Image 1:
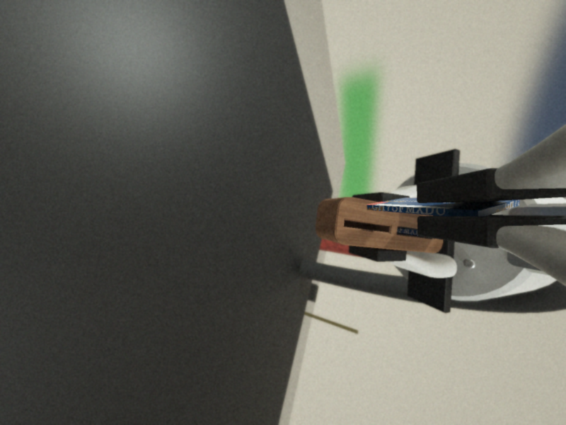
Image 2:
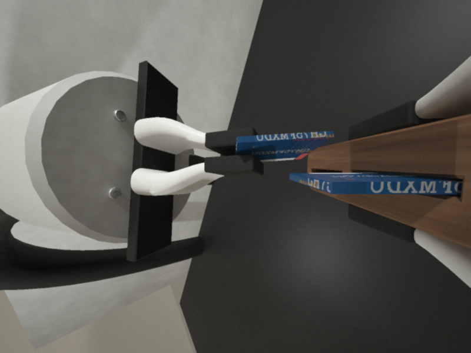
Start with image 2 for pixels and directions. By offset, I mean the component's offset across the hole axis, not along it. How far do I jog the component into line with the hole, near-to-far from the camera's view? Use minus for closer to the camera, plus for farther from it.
+3 mm
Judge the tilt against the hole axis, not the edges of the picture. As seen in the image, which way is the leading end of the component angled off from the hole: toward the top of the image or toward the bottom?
top
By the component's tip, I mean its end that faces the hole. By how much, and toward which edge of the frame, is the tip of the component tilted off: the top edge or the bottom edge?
3.3° toward the top edge
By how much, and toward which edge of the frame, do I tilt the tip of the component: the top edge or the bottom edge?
3.3° toward the bottom edge
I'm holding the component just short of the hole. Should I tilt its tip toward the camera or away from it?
Toward the camera.
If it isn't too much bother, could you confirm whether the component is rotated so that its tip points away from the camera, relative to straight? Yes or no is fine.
Yes
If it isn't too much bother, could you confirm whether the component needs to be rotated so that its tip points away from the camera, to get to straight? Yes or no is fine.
No
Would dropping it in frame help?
Yes
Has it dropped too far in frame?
No
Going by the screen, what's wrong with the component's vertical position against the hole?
It's high
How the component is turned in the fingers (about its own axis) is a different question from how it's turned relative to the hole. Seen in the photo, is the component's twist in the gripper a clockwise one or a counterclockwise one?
It's a counterclockwise twist.
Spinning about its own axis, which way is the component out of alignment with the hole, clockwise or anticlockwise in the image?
It's out anticlockwise.
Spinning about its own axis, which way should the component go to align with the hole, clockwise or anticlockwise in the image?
It should go clockwise.
